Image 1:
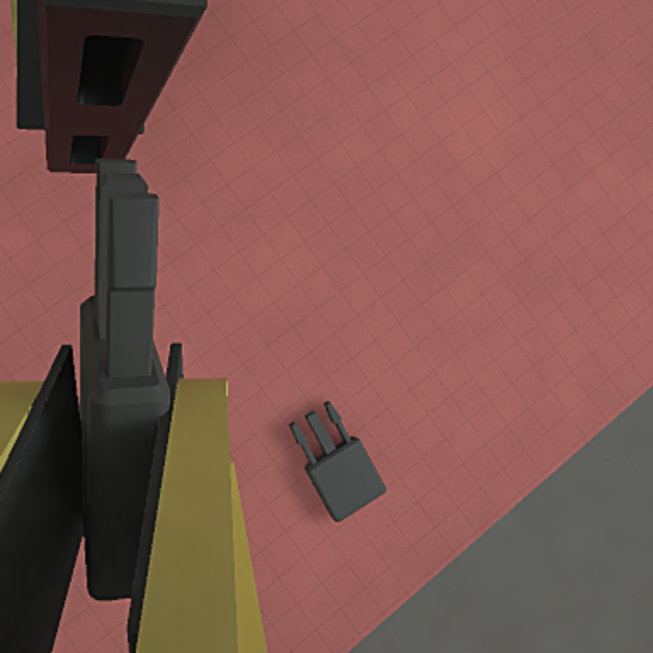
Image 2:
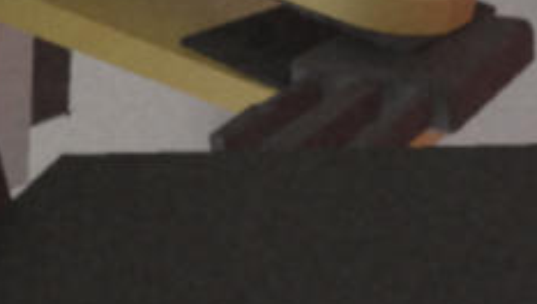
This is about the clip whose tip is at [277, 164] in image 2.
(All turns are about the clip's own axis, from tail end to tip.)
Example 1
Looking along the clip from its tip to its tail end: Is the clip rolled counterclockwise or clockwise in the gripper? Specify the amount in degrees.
counterclockwise, 14.0°

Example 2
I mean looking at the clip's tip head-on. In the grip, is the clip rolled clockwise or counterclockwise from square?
counterclockwise

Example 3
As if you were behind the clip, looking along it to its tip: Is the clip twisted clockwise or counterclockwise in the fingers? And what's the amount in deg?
clockwise, 14.0°
